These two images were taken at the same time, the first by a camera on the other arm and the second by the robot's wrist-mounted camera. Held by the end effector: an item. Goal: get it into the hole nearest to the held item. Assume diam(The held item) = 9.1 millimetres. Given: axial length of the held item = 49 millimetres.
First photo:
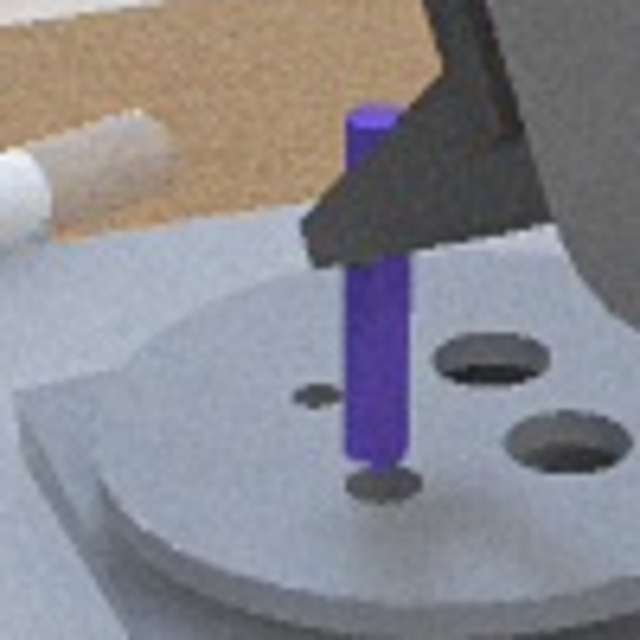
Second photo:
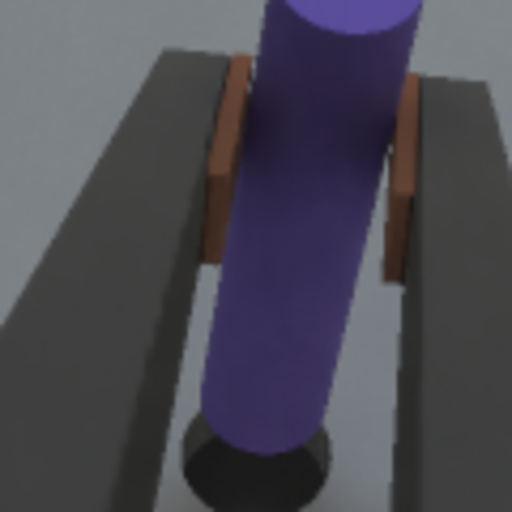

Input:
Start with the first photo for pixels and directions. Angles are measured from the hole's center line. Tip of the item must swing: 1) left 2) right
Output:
2
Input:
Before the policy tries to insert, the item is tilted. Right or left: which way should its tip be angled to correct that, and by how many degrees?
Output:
Right, 3 degrees
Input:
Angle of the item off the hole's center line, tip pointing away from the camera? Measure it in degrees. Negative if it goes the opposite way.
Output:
-1
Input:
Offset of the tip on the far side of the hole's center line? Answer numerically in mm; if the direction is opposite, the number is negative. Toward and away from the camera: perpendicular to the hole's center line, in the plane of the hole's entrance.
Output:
+2.1
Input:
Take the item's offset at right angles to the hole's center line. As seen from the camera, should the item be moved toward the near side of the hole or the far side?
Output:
near
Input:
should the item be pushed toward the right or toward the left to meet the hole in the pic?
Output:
toward the right
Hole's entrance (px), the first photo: (383, 483)
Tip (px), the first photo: (375, 450)
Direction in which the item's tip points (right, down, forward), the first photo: [-0.03, 0.80, 0.60]
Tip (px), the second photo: (263, 396)
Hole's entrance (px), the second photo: (256, 454)
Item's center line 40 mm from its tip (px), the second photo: (331, 63)
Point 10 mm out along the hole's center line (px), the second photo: (262, 382)
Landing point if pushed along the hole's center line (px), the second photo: (261, 427)
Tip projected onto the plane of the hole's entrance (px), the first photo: (376, 476)
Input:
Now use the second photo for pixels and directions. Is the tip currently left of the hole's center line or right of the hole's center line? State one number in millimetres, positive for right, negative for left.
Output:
+0.2
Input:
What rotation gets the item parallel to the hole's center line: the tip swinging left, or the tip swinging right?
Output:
Right
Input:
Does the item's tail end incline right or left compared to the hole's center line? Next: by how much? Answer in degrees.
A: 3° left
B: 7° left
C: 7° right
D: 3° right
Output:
D
